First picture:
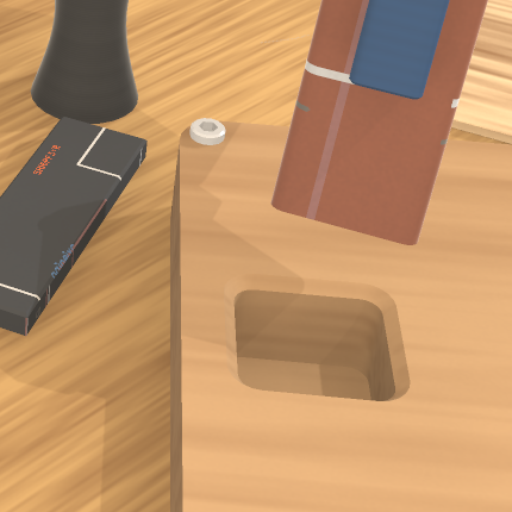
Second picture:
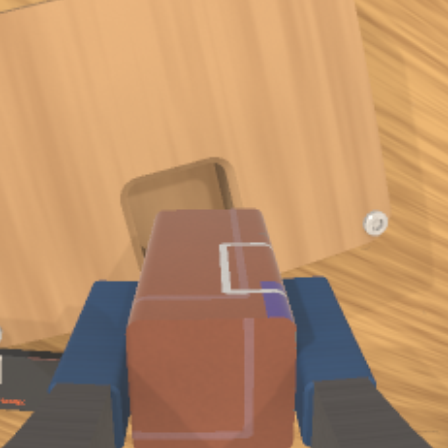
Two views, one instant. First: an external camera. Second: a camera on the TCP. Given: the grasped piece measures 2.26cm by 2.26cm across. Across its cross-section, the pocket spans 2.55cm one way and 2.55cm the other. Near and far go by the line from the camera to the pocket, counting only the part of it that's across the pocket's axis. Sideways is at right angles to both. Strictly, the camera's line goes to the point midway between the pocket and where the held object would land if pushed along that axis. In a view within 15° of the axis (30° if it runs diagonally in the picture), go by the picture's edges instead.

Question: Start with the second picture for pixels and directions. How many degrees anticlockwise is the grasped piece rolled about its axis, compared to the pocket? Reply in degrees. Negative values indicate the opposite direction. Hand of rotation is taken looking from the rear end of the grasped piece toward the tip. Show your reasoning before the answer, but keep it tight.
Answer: Across its tip, its midline runs from (156, 260) to (263, 258)
Matched to the pocket, that would run from (157, 271) to (262, 248)
So it's rolled about 12° clockwise
Answer: -12

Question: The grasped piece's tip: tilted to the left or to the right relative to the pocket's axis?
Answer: Right

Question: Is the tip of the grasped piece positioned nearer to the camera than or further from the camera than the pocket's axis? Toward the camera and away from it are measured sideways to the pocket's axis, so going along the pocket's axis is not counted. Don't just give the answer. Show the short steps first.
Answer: The second picture: tip at (209, 260), pocket at (186, 221)
The first picture: tip at (348, 198), pocket at (313, 334)
Let g be the gap along the axis, d the offset away from the second picture's camera, and s the offset to the right in the second picture
s ≈ 0.4 mm
In the second picture it looks 9.6 mm out along the axis: 0.38 g + 0.92 d = 9.6
In the first picture it looks 22.0 mm out along the axis: 0.77 g - 0.26 d - 0.59 s = 22.0
Solving: g = 28.4 mm, d = -1.3 mm
Answer: Nearer

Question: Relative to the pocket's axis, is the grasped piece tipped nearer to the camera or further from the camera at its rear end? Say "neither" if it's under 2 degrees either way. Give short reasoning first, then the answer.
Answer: Tip at (209, 260)
50 mm back along its center line: (211, 374)
If it were straight, that would be at (282, 387)
The difference has a component of 39.5 px nearer to the camera
At about 5.36 px/mm, that's 39.5 / 5.36 = 7.4 mm
Its rear end leans asin(7.4 / 50) = 9° that way, so its tip points further from the camera
Answer: Nearer
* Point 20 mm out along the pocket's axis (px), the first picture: (331, 240)
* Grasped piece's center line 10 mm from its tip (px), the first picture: (363, 142)
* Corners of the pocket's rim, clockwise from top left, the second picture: (124, 188), (224, 161), (245, 251), (150, 279)
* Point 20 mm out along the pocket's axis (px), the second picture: (203, 251)
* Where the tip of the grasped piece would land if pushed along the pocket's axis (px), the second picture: (185, 216)
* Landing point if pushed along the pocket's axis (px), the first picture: (322, 335)

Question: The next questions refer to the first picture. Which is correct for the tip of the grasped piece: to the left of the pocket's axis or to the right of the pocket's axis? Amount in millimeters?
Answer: 1.5 mm right

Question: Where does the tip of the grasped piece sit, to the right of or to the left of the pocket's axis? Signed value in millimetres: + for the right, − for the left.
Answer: 1.5
